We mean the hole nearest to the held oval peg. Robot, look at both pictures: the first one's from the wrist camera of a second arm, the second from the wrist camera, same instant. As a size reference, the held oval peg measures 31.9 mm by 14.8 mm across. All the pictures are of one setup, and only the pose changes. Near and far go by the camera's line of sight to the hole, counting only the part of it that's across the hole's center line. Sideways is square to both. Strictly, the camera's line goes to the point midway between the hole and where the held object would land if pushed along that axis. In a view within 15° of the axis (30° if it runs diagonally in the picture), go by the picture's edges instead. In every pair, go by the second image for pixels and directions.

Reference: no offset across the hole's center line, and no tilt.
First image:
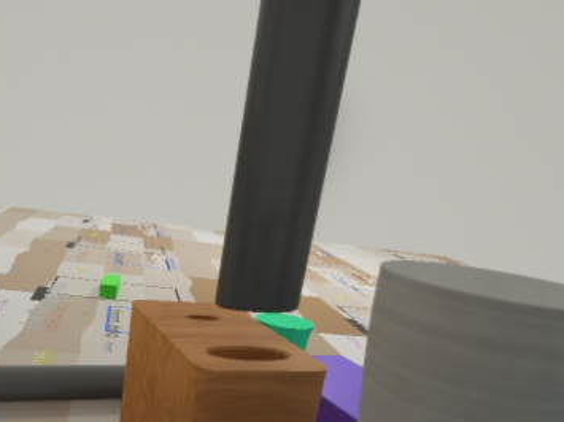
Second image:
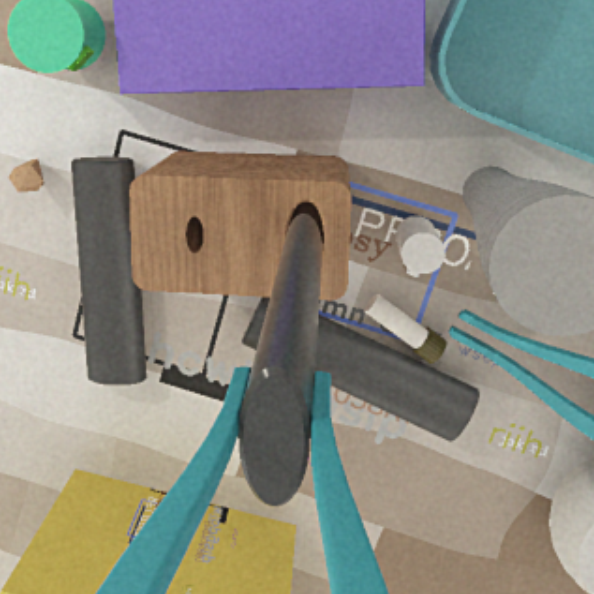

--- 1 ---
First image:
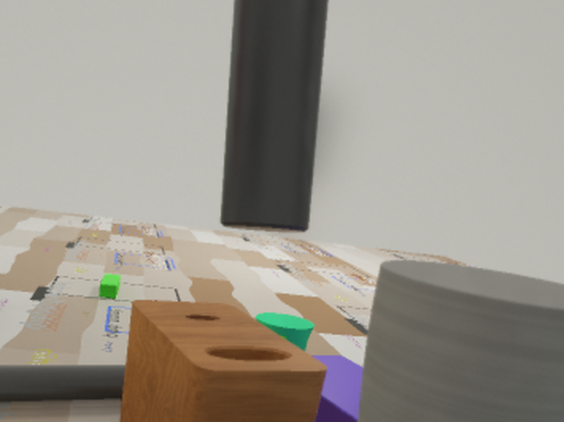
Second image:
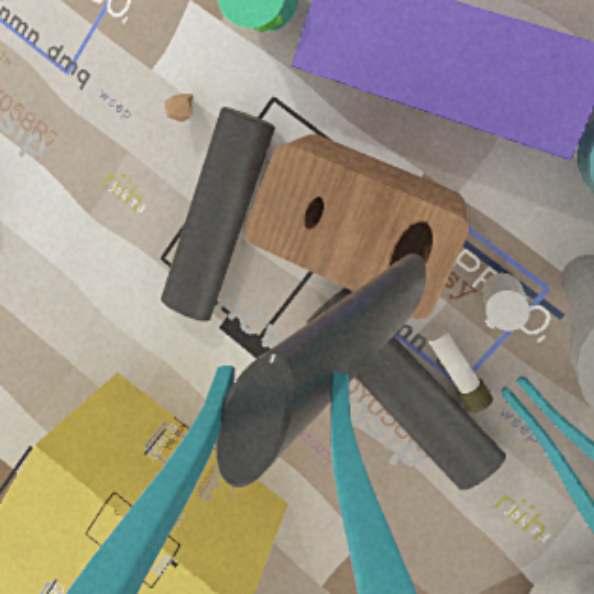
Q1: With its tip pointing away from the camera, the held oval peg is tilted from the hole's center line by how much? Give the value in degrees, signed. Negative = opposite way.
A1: 2

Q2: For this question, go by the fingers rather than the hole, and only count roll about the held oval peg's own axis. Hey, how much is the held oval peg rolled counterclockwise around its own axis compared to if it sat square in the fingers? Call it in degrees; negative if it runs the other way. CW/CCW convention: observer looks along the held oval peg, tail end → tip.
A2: -21

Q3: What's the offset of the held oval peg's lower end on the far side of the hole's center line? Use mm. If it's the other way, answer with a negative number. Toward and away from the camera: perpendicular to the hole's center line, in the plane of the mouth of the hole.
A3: 2.2

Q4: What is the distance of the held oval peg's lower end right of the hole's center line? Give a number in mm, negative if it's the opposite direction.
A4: -0.3
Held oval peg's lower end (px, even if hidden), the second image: [402, 292]
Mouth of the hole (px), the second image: [410, 255]
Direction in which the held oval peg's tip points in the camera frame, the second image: [0.44, -0.05, 0.90]

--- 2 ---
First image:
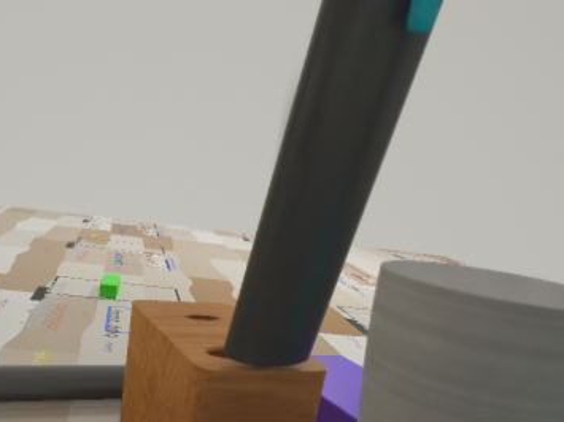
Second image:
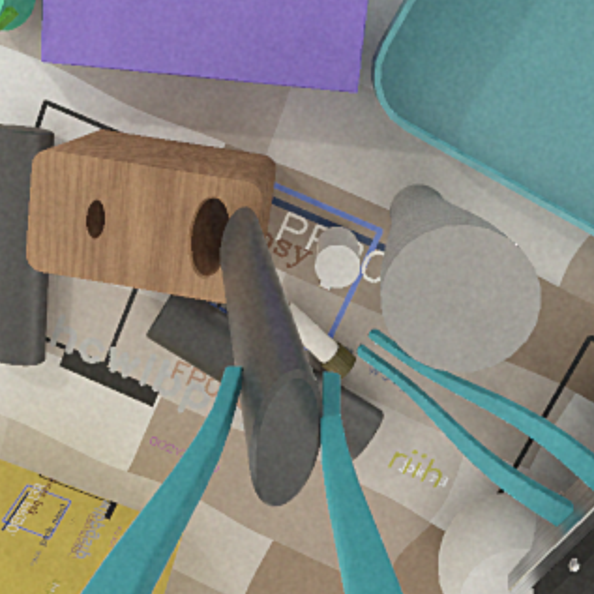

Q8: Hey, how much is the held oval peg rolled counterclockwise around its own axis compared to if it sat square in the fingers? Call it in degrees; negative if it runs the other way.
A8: -8

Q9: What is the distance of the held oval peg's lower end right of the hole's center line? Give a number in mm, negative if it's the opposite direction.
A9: 11.4
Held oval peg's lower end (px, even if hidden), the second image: [240, 245]
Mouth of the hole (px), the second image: [210, 238]
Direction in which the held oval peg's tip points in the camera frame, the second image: [-0.13, -0.21, 0.97]
